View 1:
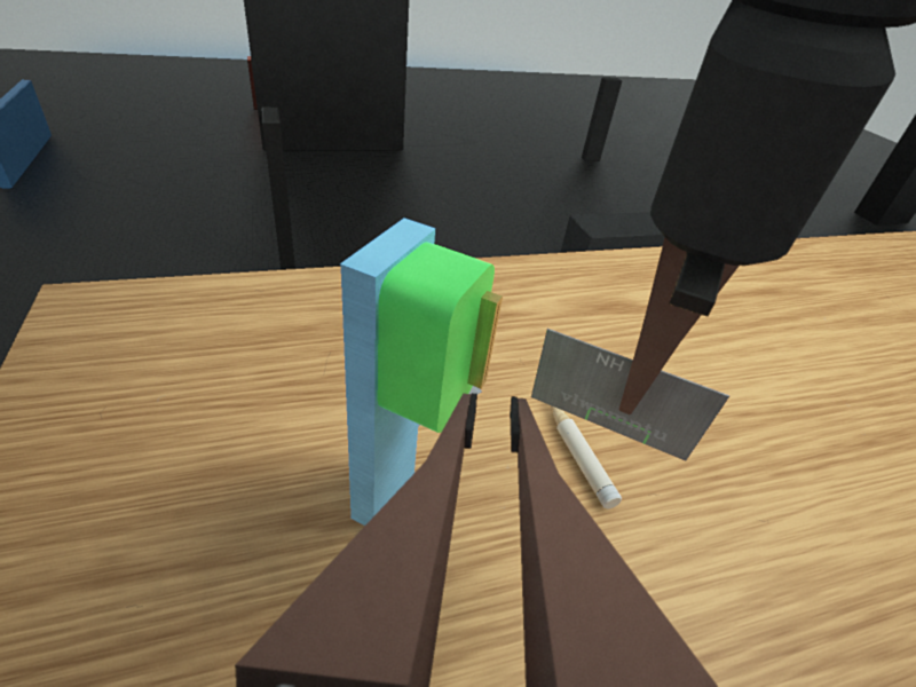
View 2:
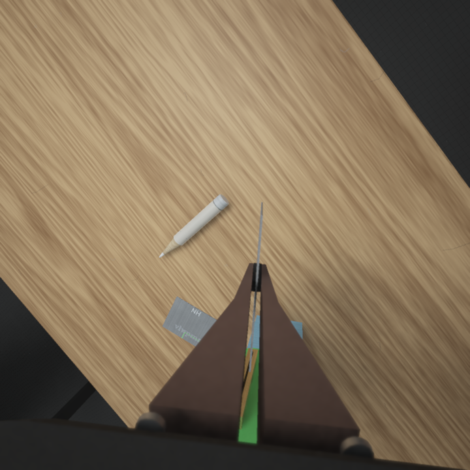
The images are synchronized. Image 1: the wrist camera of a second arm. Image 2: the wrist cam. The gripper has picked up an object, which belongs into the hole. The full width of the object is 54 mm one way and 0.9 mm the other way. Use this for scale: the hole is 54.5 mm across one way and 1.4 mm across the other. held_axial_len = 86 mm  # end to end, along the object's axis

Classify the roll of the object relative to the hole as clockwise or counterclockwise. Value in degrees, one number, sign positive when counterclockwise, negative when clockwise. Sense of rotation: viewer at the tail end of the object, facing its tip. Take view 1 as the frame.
8
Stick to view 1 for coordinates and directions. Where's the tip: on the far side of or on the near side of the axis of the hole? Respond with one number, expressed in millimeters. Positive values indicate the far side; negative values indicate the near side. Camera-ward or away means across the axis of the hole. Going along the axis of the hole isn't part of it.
-2
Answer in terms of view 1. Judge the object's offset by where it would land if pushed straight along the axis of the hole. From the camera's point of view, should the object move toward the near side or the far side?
Toward the far side.
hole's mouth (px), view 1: (491, 345)
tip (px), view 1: (538, 365)
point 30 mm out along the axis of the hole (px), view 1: (543, 365)
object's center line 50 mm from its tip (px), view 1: (632, 401)
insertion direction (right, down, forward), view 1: [-0.89, -0.36, 0.28]
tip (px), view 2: (251, 341)
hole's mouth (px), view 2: (245, 376)
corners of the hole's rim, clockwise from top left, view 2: (251, 351), (253, 352), (238, 410), (236, 409)
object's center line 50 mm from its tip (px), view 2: (257, 267)
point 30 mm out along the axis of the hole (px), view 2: (248, 337)
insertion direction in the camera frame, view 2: [-0.06, 0.97, 0.24]
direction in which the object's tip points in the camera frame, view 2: [-0.06, 0.97, 0.24]
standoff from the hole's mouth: 28 mm
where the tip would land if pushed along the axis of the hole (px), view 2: (248, 378)
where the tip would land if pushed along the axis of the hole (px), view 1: (490, 346)
